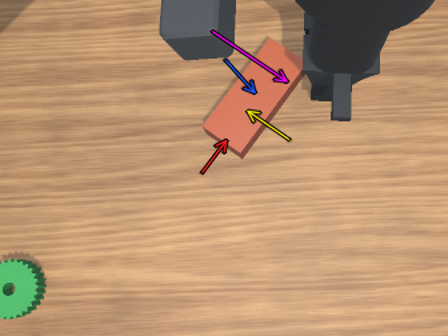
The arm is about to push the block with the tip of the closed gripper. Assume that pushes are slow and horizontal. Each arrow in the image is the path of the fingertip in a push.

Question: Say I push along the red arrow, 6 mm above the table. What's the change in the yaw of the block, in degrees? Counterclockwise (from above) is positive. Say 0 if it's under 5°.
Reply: 0

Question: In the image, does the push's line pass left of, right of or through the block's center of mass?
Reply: Through it

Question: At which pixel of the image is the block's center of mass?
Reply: (256, 98)

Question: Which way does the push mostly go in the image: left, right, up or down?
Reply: up
